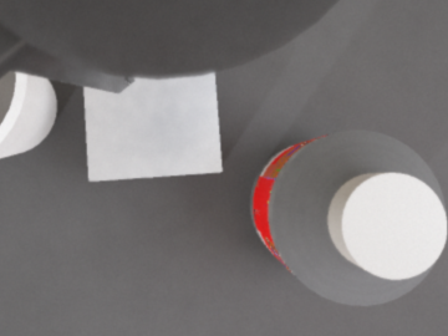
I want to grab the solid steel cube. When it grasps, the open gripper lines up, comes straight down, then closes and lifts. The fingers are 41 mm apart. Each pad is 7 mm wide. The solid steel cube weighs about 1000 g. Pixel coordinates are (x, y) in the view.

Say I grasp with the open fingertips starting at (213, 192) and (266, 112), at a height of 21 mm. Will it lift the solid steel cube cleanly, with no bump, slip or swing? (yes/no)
no
